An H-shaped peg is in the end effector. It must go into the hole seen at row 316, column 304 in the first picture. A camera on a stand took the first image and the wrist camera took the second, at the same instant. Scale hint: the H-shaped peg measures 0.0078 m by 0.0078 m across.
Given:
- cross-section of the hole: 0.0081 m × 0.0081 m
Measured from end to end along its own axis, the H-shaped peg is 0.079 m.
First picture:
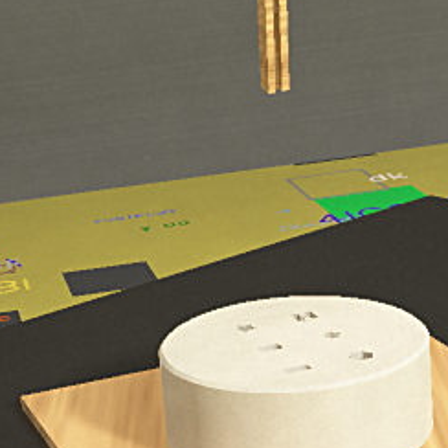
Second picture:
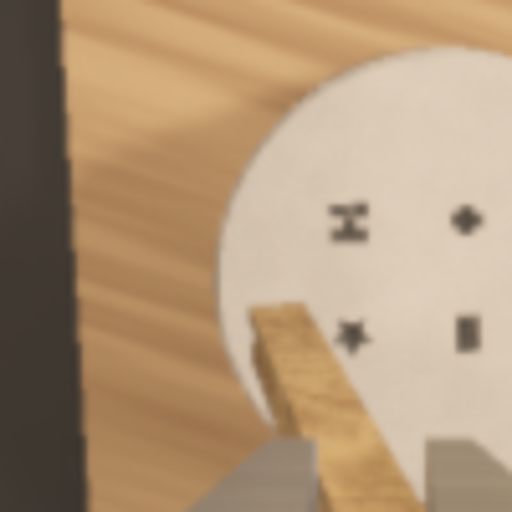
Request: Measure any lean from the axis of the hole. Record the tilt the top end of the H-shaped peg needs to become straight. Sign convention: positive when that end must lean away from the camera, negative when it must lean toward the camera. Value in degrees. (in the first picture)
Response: 11.1°
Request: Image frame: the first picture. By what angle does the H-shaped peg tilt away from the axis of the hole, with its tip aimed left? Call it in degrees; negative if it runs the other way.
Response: 2.0
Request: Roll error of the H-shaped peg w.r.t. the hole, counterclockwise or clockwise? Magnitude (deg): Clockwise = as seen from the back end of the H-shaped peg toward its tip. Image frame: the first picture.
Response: Hard to tell from this view: somewhere between 22.0 degrees clockwise and 10.0 degrees counterclockwise. I'd look again from closer, or from another side.
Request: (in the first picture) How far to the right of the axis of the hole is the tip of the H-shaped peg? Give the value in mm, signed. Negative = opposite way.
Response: -5
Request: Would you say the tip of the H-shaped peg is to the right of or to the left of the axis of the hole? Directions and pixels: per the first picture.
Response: left
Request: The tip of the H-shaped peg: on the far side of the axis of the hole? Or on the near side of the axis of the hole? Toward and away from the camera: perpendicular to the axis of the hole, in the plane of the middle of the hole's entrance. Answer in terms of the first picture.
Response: far side
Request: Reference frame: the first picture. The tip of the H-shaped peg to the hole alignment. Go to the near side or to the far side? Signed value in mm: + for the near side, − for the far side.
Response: 7
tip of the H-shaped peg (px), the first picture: (274, 88)
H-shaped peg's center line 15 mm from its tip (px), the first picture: (273, 48)
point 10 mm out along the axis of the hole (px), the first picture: (302, 290)
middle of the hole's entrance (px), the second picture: (348, 223)
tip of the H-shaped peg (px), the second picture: (277, 330)
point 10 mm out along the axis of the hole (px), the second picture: (348, 230)
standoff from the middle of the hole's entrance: 85 mm
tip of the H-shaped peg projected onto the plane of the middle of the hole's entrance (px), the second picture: (306, 233)
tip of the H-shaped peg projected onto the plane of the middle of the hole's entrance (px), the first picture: (290, 310)
